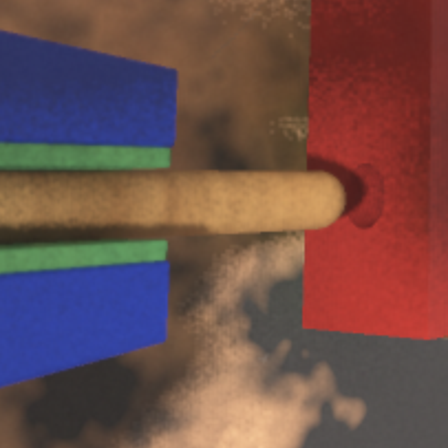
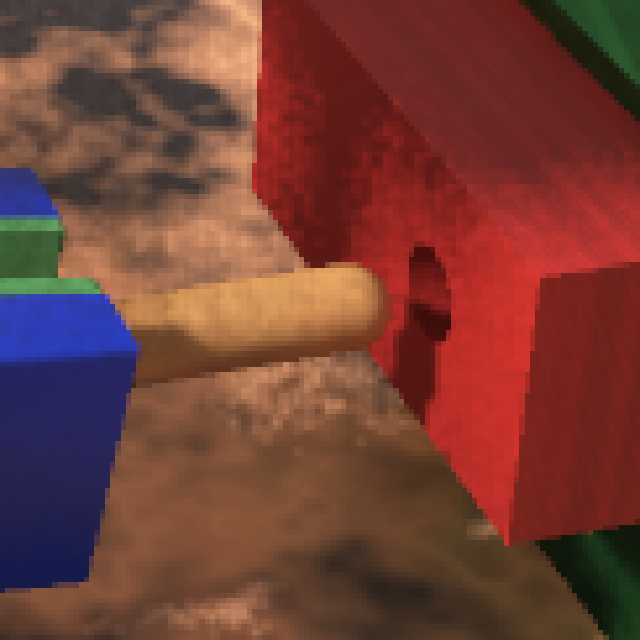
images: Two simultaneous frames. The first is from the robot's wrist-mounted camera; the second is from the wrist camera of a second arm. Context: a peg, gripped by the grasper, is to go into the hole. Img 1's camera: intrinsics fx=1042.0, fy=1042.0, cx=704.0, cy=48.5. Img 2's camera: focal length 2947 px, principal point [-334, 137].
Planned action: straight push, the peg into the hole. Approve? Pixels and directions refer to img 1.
Yes. It's lined up and straight, so guide it straight in.
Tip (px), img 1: [339, 199]
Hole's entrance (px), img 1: [364, 195]
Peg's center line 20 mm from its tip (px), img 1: [155, 203]
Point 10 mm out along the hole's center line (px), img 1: [283, 197]
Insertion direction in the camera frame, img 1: [0.58, 0.10, 0.81]
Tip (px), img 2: [387, 301]
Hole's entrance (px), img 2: [429, 293]
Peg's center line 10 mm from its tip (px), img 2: [253, 322]
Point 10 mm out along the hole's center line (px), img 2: [296, 314]
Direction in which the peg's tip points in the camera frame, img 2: [0.98, -0.14, 0.14]
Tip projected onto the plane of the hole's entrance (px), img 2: [432, 294]
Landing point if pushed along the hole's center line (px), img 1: [365, 198]
